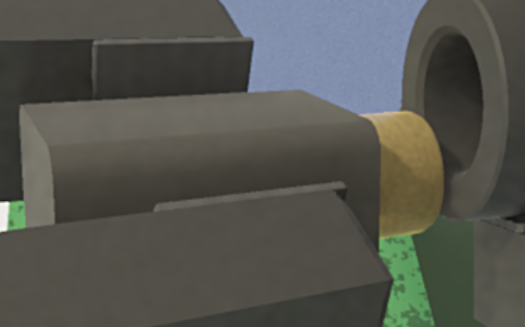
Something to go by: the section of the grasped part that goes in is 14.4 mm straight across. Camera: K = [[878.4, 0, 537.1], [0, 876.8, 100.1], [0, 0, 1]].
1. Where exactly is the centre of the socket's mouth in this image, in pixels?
[446, 103]
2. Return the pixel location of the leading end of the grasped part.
[415, 171]
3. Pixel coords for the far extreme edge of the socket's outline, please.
[417, 106]
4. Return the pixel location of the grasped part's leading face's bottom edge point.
[420, 228]
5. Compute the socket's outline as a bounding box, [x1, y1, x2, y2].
[417, 32, 479, 173]
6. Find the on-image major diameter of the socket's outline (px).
142 px
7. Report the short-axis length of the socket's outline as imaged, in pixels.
62 px
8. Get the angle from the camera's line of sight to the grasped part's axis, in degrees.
63°
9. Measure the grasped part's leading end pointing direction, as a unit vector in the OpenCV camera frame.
[0.81, -0.06, 0.58]
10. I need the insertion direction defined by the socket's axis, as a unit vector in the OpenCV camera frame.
[0.85, -0.02, 0.52]
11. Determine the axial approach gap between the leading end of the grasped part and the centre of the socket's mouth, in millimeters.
2 mm
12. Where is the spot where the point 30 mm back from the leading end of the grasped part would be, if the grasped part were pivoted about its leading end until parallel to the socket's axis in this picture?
[139, 190]
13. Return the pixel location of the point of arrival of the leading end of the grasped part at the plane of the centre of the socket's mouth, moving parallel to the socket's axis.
[427, 170]
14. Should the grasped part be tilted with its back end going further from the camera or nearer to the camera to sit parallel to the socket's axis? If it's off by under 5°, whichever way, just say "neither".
neither
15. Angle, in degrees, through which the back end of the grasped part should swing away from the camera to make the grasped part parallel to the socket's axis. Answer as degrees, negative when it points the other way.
+4
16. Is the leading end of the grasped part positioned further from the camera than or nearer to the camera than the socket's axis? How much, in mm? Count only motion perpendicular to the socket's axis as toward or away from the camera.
Further, 6 mm
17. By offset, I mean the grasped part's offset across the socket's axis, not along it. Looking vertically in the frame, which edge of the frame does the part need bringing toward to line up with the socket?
The top edge
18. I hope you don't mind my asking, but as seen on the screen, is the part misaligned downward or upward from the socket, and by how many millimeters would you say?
Downward, 8 mm
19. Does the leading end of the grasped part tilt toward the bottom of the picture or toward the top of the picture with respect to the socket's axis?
Up
